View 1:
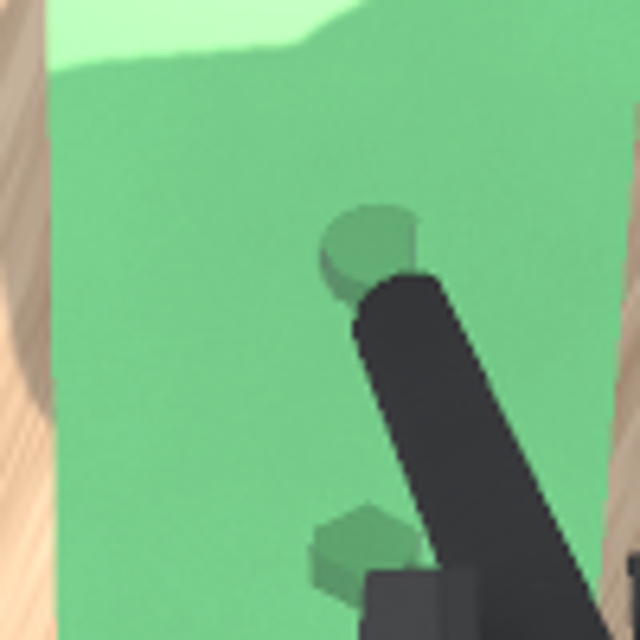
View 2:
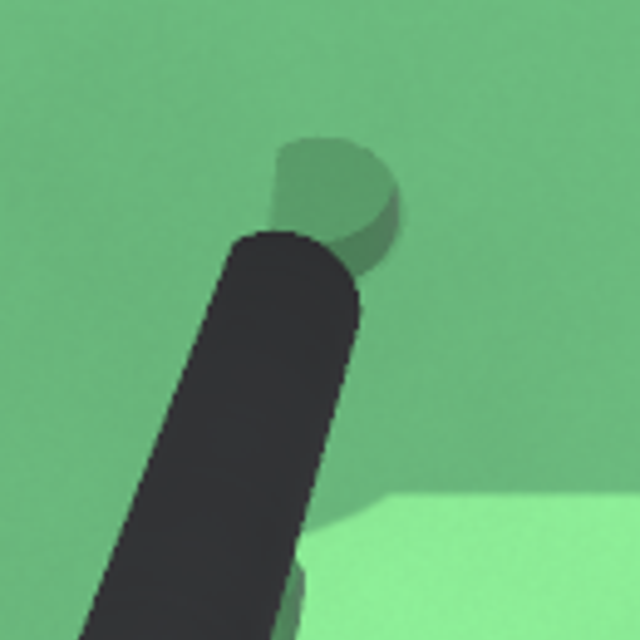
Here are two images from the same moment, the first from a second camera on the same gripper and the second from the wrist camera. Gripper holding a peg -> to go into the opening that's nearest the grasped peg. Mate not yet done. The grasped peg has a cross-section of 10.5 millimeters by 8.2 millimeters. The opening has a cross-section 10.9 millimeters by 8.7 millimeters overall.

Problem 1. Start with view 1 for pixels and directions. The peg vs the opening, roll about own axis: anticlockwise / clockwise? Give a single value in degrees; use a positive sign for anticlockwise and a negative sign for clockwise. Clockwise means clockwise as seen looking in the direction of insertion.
8

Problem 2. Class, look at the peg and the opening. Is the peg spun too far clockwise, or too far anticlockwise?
anticlockwise

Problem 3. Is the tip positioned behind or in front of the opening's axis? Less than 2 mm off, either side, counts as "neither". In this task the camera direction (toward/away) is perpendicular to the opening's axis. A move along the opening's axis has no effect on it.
neither

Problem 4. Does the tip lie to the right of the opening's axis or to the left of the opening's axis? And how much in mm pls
2.9 mm right

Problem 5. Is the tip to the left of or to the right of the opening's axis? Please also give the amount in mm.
2.9 mm right

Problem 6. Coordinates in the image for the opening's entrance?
(378, 260)

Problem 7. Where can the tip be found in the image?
(410, 326)

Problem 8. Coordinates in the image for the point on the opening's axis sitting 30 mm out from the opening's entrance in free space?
(378, 383)

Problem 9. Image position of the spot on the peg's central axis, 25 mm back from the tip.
(459, 438)

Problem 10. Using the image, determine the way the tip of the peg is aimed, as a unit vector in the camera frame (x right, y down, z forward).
[-0.24, -0.39, 0.89]

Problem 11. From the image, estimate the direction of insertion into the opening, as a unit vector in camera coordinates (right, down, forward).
[-0.10, -0.39, 0.92]

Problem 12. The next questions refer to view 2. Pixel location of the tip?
(279, 306)

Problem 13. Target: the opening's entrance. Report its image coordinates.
(320, 216)

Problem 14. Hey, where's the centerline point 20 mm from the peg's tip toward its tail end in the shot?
(230, 453)

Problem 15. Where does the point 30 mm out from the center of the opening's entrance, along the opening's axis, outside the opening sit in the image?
(326, 425)

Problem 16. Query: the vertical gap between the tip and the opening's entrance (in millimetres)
15.6

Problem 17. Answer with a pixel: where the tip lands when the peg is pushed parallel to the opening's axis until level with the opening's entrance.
(279, 206)

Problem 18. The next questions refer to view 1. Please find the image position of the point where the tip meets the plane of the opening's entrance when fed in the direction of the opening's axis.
(408, 266)
